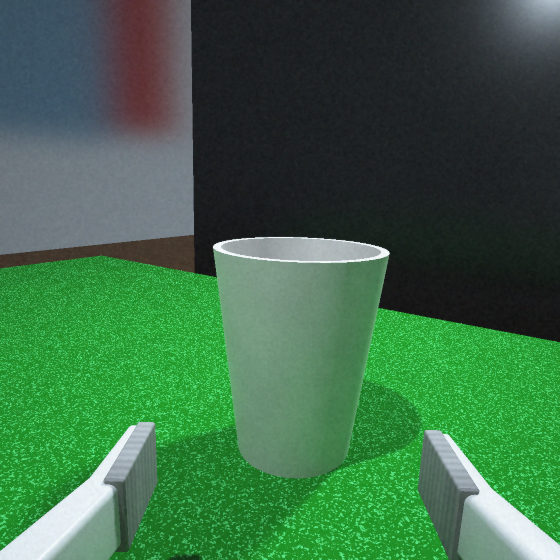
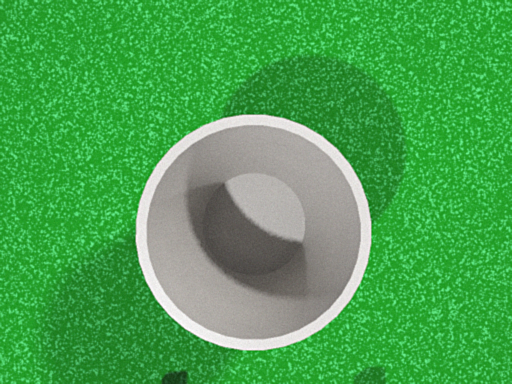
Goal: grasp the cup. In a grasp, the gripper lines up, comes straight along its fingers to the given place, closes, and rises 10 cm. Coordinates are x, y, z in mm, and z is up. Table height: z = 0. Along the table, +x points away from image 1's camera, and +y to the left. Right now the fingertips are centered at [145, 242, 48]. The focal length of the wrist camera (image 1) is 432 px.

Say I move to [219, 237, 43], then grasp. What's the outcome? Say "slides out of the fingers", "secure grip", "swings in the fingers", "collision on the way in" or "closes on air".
secure grip

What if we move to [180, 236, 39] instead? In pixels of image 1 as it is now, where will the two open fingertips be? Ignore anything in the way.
[200, 419] and [406, 425]

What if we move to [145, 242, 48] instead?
[158, 452] and [421, 460]

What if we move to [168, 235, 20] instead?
[195, 483] and [412, 489]

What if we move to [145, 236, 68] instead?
[175, 393] and [447, 401]
